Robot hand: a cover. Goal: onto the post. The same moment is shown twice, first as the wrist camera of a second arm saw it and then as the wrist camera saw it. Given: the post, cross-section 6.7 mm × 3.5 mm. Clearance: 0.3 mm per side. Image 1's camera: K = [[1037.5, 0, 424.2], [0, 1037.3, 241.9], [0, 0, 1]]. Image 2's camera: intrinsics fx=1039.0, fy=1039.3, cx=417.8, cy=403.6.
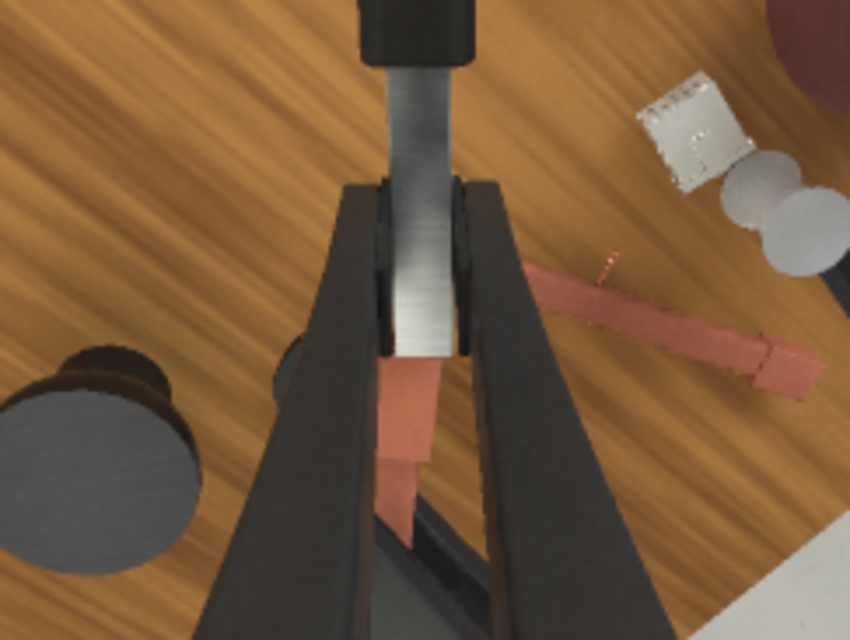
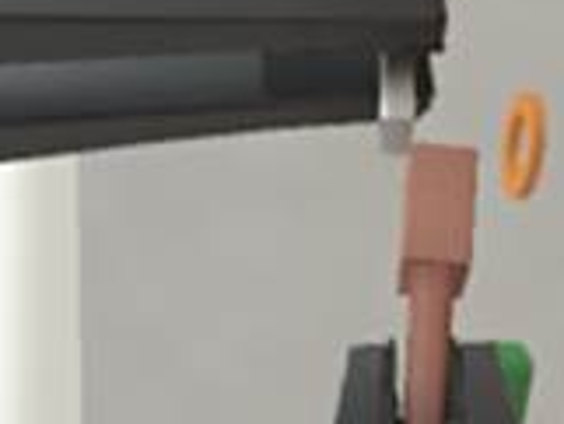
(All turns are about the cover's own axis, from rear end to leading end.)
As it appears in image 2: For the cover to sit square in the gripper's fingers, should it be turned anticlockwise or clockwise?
anticlockwise
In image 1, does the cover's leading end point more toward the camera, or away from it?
toward
